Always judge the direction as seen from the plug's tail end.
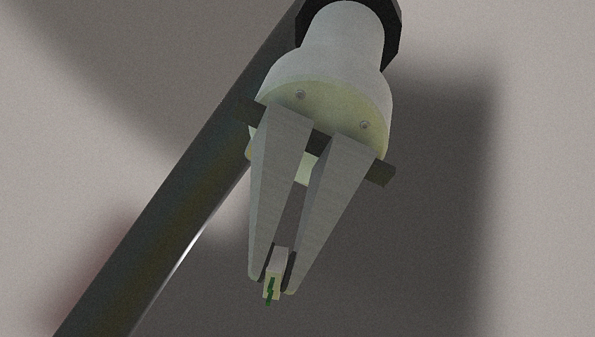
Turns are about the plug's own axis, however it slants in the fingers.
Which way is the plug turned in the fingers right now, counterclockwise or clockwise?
clockwise
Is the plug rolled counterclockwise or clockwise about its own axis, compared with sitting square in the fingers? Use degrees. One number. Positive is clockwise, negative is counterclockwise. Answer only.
18
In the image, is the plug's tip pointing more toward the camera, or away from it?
toward
